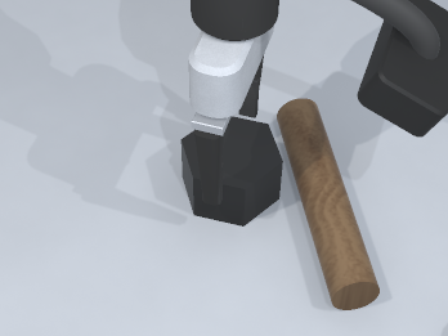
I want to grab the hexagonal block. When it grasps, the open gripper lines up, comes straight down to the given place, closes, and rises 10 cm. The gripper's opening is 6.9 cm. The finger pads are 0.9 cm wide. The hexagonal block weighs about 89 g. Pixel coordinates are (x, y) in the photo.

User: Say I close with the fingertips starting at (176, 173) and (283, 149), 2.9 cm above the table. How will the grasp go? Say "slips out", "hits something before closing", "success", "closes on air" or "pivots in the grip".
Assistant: success
